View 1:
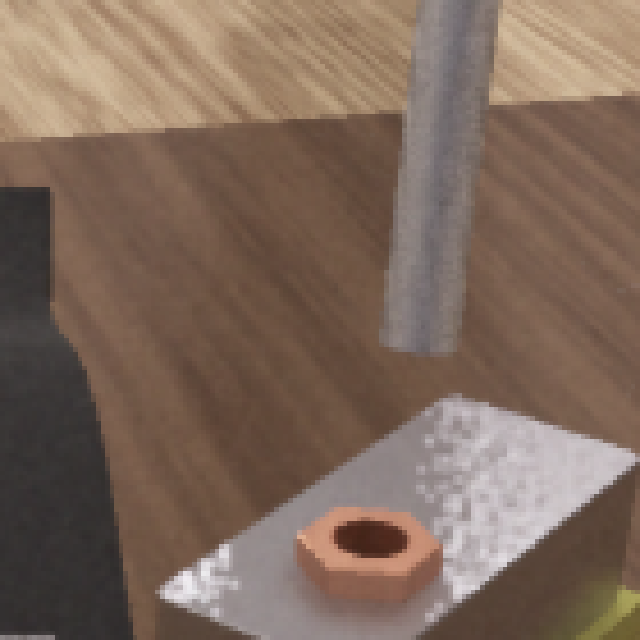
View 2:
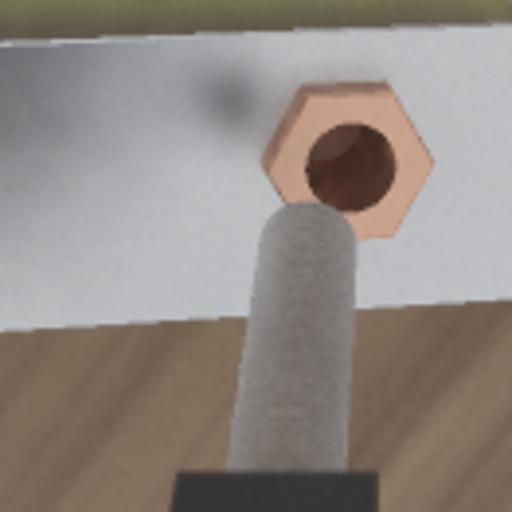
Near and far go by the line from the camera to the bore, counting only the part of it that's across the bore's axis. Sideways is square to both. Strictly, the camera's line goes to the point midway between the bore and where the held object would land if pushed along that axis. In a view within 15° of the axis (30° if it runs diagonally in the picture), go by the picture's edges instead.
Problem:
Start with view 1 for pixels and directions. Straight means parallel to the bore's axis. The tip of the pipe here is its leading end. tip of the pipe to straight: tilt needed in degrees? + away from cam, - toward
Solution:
+12°

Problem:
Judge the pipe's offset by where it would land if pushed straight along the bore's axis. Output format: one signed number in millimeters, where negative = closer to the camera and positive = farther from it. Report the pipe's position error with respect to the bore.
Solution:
8

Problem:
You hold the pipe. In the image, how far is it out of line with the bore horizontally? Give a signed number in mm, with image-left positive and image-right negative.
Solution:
-4 mm

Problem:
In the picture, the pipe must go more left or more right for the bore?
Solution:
More left
